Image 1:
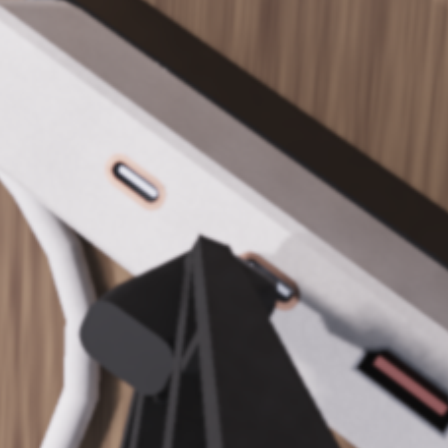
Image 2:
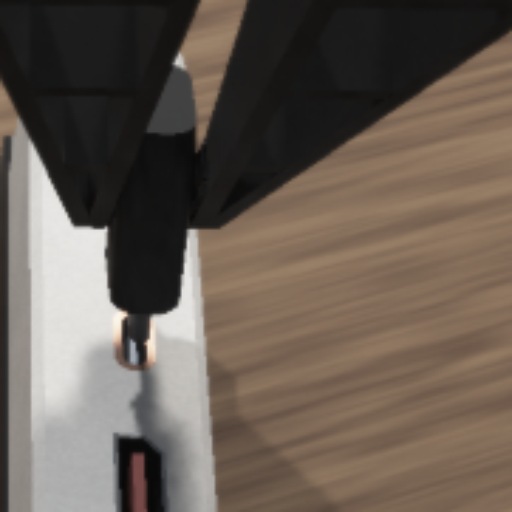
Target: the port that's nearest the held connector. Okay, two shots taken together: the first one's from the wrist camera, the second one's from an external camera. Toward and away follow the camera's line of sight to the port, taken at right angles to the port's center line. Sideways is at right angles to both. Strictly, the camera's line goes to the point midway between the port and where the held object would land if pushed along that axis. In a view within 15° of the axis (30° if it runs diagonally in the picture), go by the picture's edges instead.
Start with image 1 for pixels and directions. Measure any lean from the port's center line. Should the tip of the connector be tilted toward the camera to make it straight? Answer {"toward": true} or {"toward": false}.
{"toward": false}

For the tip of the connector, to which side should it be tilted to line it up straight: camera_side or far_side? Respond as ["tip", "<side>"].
["tip", "far_side"]

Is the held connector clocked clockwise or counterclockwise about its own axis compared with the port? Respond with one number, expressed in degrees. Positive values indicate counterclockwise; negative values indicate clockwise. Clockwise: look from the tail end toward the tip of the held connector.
2

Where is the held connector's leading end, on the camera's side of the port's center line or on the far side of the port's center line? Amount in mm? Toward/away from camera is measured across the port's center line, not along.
far side, 0.7 mm

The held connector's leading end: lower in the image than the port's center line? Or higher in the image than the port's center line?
higher

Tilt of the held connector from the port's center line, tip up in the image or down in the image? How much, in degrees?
up, 3°
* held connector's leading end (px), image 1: (253, 273)
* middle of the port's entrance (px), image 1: (267, 280)
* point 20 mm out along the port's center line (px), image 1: (204, 309)
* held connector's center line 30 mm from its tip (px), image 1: (145, 336)
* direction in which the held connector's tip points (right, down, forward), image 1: [0.46, -0.23, 0.86]
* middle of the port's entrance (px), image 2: (134, 340)
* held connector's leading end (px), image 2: (137, 320)
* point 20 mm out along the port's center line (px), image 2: (160, 215)
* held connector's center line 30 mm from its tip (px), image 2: (157, 130)
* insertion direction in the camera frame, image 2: [-0.11, 0.74, 0.66]
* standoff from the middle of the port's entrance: 1.5 mm
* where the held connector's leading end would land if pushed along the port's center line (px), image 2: (135, 330)
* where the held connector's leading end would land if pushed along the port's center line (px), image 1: (257, 271)
